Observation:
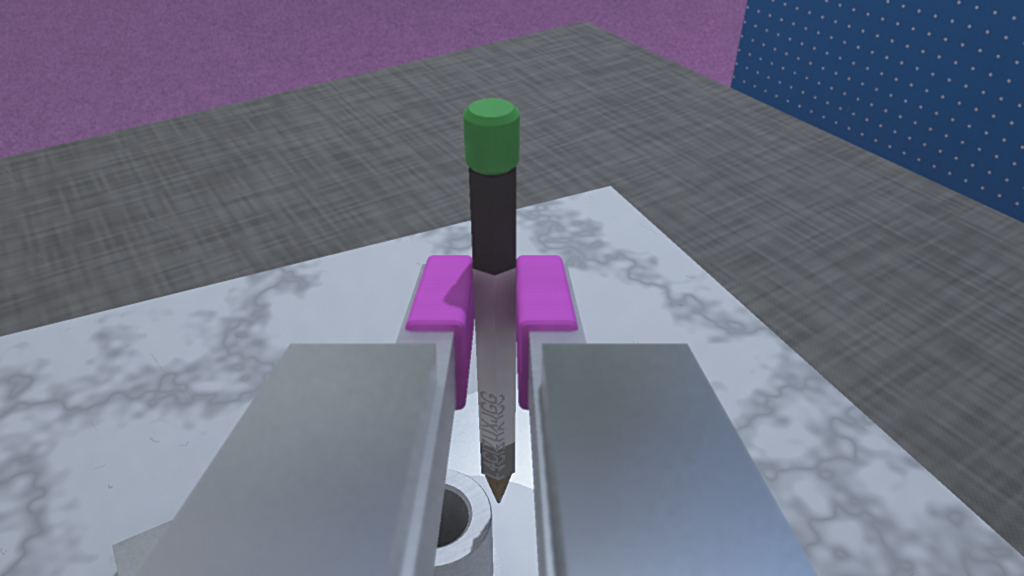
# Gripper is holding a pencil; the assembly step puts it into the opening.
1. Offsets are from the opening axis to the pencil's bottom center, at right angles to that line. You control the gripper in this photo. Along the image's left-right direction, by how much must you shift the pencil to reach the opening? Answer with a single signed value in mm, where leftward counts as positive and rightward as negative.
+15.9 mm
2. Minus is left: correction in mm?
-15.9 mm
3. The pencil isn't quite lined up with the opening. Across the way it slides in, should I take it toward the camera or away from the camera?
toward
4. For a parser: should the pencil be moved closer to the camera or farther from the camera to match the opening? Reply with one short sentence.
It should be moved closer to the camera.
